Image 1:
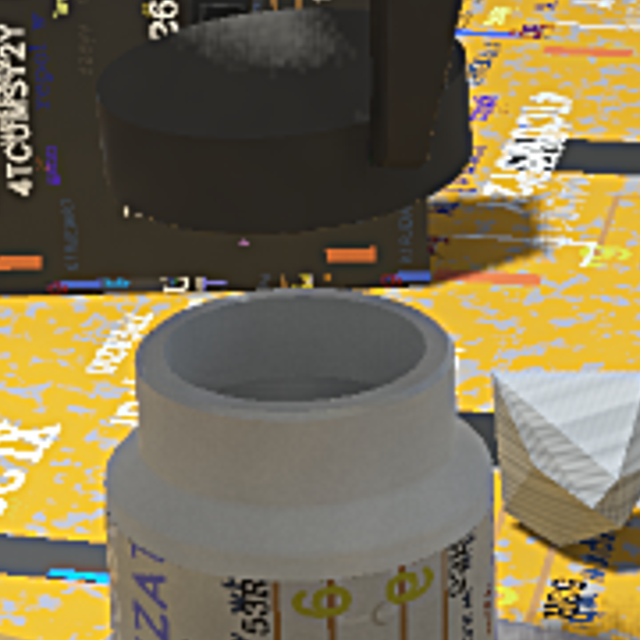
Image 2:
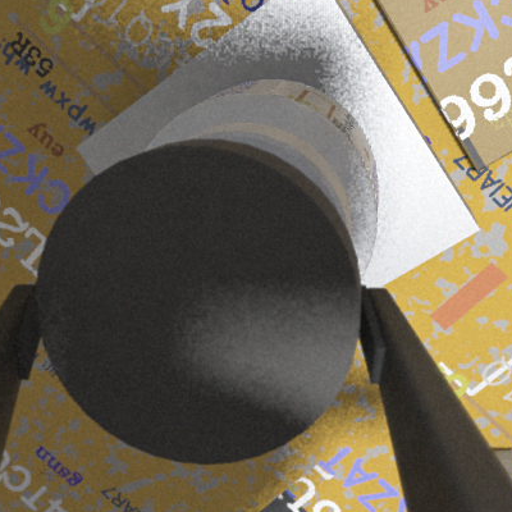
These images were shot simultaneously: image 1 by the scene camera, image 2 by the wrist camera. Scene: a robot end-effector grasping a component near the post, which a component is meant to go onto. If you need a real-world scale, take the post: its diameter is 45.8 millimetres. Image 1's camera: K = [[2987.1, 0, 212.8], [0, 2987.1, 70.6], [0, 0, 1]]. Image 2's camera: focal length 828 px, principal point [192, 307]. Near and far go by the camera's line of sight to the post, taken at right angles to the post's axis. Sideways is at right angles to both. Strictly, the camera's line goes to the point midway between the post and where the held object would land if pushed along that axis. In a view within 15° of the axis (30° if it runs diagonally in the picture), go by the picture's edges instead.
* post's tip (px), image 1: [294, 346]
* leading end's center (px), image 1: [289, 161]
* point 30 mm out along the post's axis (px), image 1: [287, 149]
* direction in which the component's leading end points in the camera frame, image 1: [0.10, 0.94, 0.34]
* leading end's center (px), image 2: [208, 291]
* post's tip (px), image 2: [233, 246]
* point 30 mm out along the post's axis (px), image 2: [204, 293]
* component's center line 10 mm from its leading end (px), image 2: [196, 307]
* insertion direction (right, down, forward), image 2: [0.21, -0.33, 0.92]
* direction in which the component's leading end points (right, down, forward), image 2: [0.21, -0.27, 0.94]
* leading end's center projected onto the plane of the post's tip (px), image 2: [234, 247]
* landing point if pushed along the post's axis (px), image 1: [295, 345]

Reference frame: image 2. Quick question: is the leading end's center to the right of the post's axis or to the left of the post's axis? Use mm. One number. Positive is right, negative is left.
0.3

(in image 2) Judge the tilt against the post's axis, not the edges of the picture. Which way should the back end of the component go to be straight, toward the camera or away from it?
Away from the camera, by 3°.

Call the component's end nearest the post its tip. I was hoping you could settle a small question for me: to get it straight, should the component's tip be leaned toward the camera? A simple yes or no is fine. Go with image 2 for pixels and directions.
Yes

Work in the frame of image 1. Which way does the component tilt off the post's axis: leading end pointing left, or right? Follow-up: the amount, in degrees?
right, 3 deg

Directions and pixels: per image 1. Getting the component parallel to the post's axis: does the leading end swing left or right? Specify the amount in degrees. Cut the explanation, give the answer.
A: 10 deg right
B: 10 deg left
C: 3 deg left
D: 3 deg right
C
